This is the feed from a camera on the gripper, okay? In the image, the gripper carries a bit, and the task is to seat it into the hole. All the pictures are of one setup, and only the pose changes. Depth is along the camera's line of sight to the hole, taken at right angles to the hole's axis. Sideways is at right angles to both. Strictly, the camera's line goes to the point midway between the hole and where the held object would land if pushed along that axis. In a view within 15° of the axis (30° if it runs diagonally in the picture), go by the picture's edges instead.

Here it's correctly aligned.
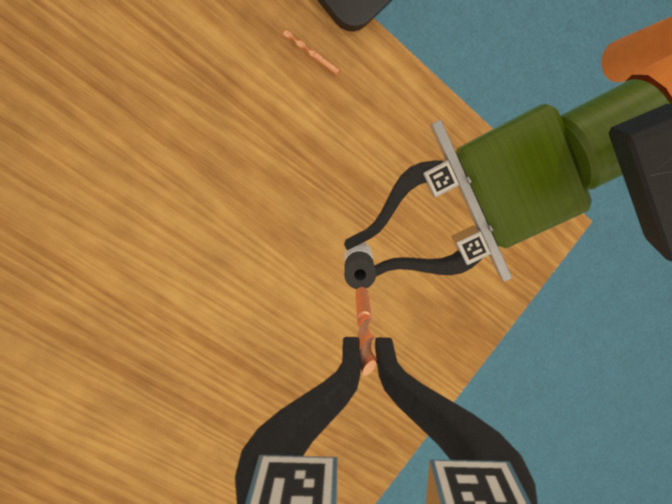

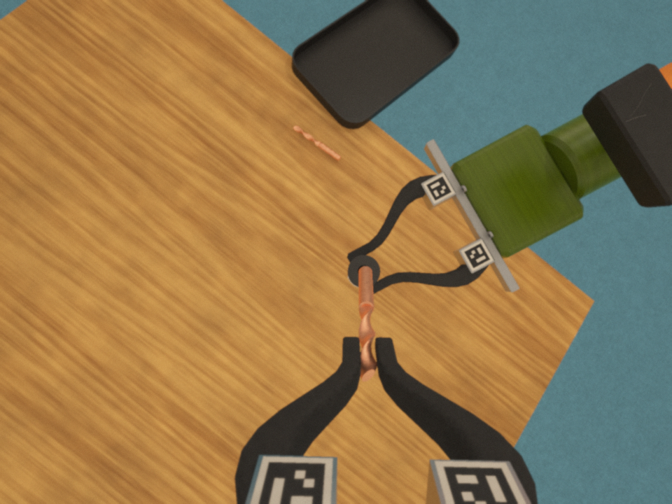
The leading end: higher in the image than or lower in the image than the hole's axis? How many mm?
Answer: Lower, 1 mm
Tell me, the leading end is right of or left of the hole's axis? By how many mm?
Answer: Left, 1 mm
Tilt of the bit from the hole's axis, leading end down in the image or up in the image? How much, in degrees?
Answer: Up, 33°
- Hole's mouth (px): (363, 271)

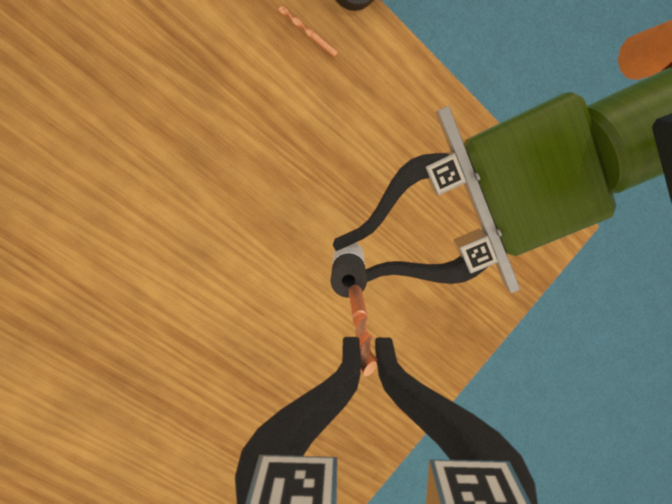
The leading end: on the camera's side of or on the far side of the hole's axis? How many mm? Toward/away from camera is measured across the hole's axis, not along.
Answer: Far side, 5 mm
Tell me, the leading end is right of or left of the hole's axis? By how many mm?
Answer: Right, 3 mm
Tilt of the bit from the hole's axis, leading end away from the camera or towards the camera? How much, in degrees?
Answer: 0°
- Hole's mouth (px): (348, 280)

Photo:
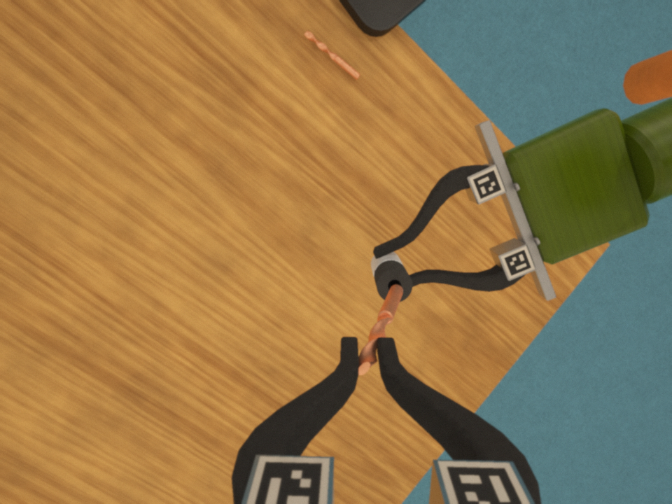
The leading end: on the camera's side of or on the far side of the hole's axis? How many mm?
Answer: 0 mm
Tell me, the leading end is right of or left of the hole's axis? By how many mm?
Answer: 0 mm
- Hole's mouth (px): (394, 286)
